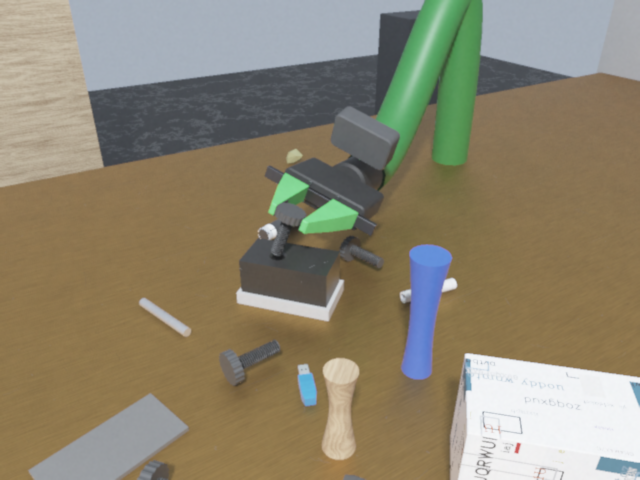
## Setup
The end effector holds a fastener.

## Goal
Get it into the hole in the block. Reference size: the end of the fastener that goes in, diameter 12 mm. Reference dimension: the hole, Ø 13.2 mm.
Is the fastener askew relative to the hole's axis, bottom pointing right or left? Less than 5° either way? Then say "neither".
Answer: Left

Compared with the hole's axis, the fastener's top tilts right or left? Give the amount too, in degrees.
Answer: 19° right
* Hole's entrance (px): (278, 255)
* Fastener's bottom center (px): (276, 252)
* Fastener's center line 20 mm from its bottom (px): (282, 235)
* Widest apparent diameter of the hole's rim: 13 px
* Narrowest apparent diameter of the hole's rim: 7 px
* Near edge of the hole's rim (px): (278, 259)
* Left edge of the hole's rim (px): (271, 256)
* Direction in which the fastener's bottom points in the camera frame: [-0.33, 0.82, 0.47]
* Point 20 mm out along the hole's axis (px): (277, 238)
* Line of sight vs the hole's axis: 58°
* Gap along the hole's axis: 5.2 mm
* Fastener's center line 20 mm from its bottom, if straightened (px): (275, 234)
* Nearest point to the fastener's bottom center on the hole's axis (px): (277, 251)
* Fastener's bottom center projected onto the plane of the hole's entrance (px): (276, 256)
